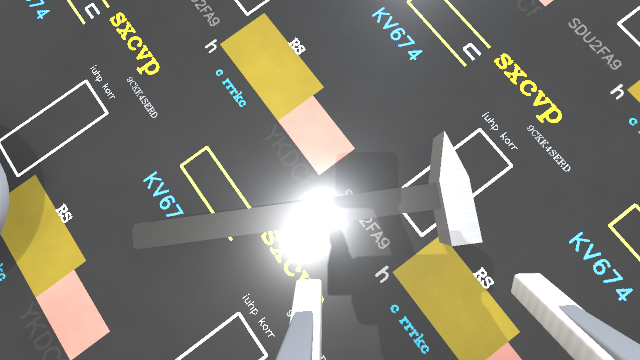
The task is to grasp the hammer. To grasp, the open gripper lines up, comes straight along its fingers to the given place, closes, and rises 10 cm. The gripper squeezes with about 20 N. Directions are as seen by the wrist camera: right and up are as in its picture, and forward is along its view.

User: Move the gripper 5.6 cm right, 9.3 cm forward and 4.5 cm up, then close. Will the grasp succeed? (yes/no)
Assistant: yes

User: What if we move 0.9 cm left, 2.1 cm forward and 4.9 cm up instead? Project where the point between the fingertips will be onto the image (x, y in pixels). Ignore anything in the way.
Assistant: (378, 154)
